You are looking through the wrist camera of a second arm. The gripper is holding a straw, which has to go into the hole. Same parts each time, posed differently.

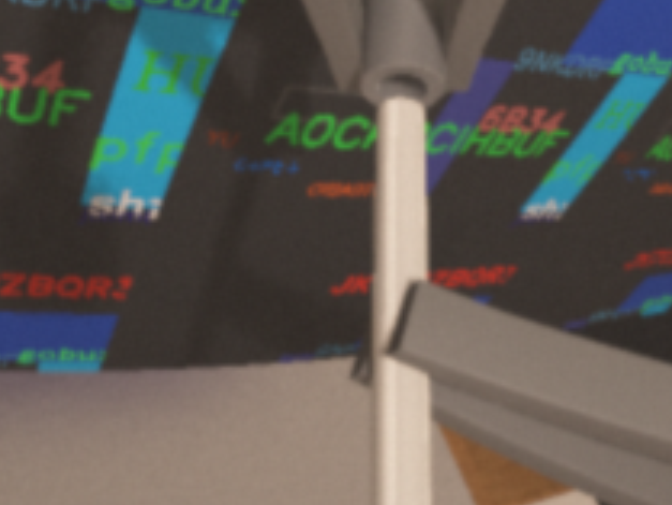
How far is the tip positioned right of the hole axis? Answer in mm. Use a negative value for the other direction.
-0.4
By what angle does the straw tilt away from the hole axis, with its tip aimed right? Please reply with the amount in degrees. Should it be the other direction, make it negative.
-1
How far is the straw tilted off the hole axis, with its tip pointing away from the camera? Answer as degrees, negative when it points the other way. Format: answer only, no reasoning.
2
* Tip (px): (400, 112)

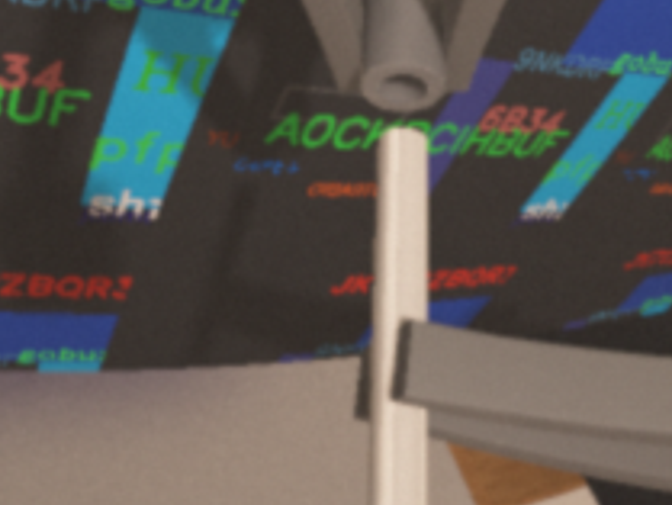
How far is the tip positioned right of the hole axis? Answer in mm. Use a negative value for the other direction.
0.2
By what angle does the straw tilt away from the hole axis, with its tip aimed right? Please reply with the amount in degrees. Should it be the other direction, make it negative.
0
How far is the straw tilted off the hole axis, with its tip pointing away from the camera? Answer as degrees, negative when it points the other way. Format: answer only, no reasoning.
0
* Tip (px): (402, 140)

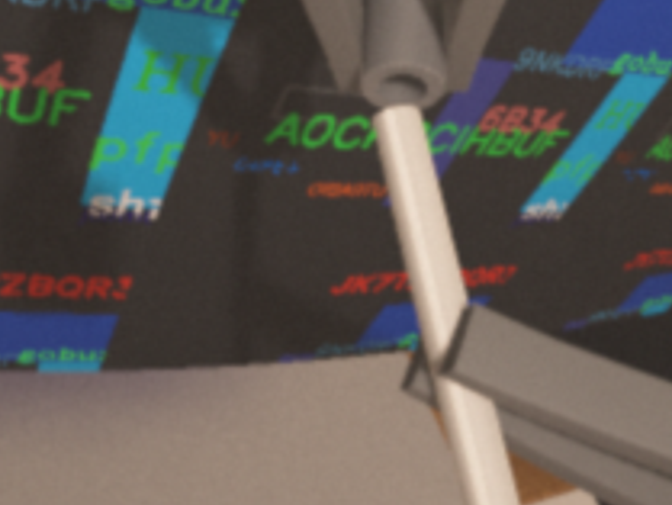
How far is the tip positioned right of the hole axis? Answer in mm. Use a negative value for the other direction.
-1.2
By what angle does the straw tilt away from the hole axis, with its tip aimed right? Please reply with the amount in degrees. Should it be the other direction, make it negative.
-13
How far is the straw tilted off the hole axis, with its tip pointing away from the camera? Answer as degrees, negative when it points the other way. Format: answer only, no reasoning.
-10
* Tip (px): (395, 116)

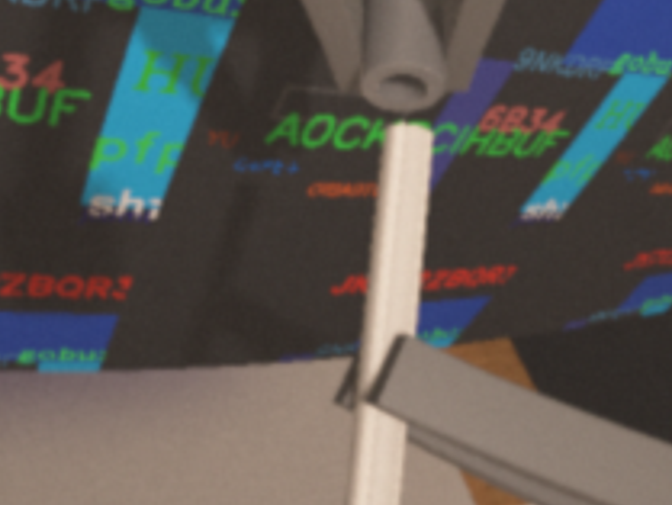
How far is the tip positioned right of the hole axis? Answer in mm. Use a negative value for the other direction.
1.3
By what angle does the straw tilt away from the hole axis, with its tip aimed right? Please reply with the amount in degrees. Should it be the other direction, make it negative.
5
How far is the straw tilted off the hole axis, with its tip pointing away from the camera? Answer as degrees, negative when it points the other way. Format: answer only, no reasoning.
-10
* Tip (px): (408, 133)

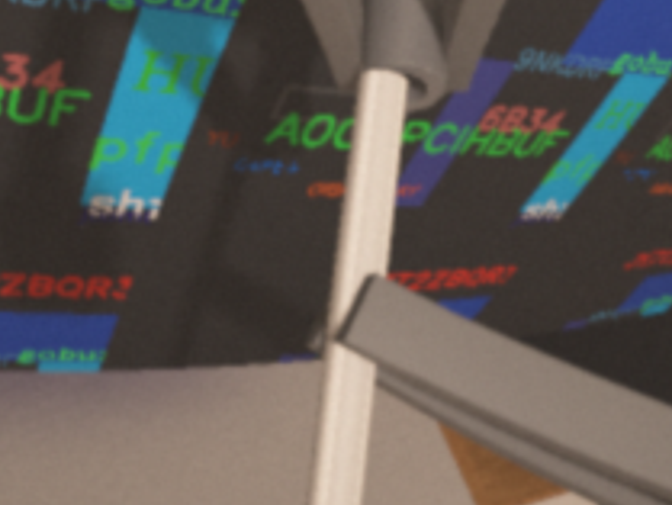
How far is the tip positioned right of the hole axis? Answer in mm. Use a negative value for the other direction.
-3.9
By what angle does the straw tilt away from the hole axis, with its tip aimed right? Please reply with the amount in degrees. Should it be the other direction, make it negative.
5
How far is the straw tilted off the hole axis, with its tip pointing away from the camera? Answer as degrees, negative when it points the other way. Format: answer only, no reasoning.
-11
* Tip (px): (383, 80)

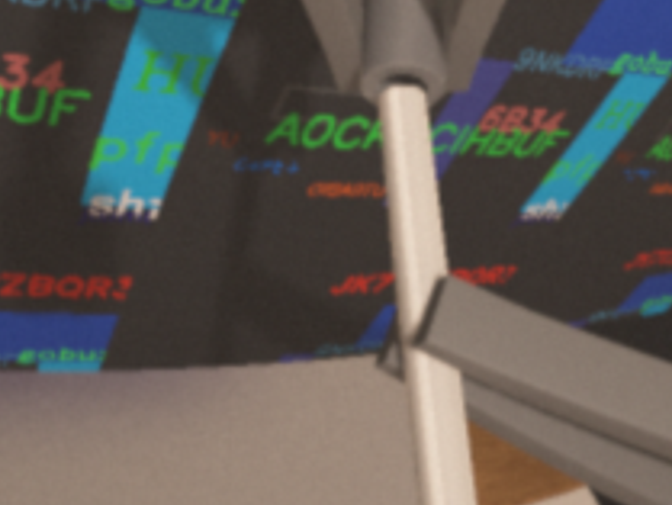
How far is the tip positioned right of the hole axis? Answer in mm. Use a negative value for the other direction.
-0.2
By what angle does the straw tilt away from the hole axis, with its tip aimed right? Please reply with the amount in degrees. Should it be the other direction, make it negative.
-6
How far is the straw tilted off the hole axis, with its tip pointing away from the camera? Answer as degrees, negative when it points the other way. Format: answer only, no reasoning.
-3
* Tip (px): (401, 98)

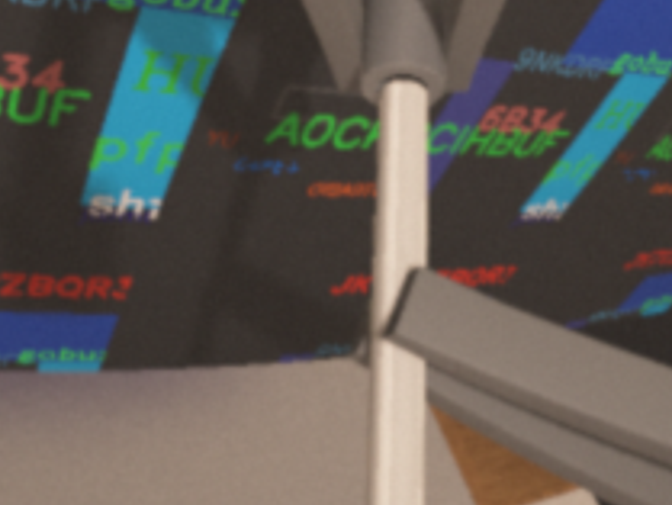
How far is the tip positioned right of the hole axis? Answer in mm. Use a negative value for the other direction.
0.2
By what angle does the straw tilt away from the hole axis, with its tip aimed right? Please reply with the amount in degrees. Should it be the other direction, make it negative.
0
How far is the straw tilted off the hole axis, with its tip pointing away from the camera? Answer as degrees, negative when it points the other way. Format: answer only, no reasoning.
-1
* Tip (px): (403, 94)

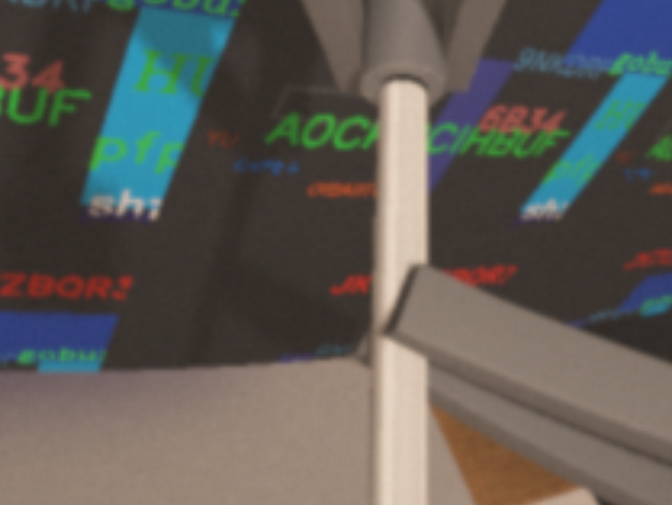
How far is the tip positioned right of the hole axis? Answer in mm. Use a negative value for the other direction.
0.0
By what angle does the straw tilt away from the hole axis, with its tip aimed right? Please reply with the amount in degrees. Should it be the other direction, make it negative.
0
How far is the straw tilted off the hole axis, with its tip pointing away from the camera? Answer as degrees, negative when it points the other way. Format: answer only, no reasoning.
0
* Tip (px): (402, 94)
